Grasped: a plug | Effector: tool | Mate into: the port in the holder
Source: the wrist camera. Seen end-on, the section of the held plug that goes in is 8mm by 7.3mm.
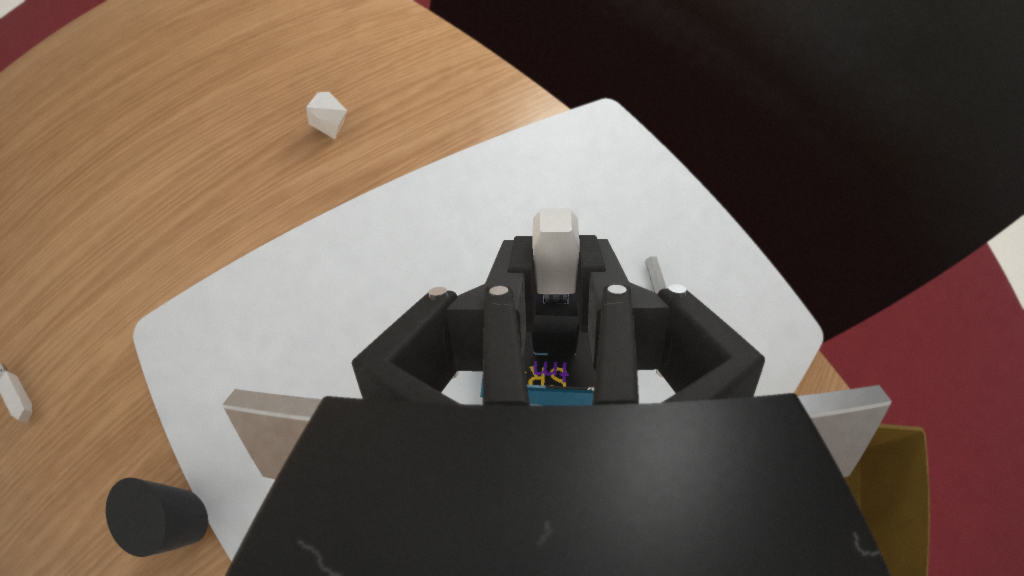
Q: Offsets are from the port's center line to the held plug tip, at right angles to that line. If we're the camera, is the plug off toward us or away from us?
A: toward us
